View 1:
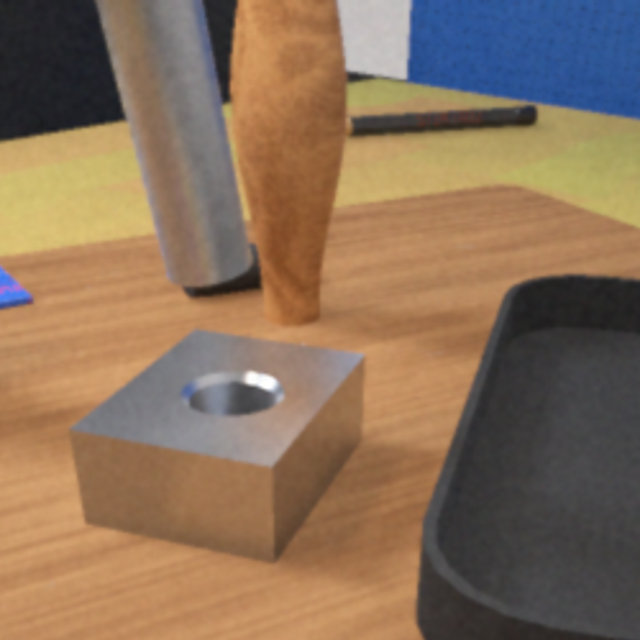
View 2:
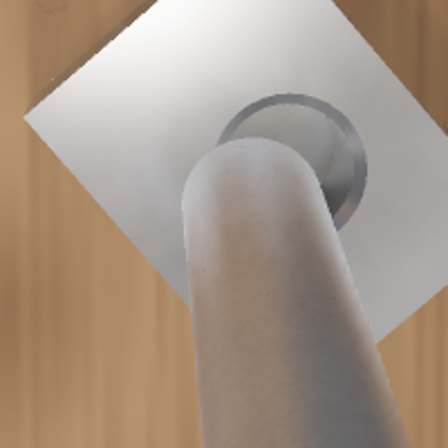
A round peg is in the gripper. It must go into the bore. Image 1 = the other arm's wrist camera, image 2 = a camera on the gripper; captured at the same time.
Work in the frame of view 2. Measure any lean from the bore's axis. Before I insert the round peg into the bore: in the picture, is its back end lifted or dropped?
Dropped
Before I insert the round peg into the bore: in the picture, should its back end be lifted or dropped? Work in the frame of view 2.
Lifted
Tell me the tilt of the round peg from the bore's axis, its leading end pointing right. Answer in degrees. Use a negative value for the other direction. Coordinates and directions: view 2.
+0.8
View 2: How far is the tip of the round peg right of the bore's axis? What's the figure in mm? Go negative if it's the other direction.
-8
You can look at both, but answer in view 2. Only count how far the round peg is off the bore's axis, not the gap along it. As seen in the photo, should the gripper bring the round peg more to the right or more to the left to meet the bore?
It should bring it more to the right.
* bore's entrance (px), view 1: [232, 393]
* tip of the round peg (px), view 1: [209, 268]
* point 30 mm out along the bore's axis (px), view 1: [224, 249]
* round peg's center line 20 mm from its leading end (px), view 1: [186, 165]
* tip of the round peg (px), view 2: [252, 204]
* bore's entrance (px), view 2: [289, 171]
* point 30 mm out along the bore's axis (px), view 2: [317, 211]
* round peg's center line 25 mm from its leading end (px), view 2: [269, 283]
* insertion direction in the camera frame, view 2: [-0.01, -0.07, 1.00]
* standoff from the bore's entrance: 24 mm
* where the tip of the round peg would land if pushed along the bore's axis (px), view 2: [236, 172]
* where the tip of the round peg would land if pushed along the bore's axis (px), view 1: [217, 380]
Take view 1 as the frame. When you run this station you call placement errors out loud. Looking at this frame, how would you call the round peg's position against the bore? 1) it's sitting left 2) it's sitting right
1
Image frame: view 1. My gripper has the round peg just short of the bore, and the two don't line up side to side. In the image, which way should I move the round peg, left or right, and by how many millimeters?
Right, 3 mm
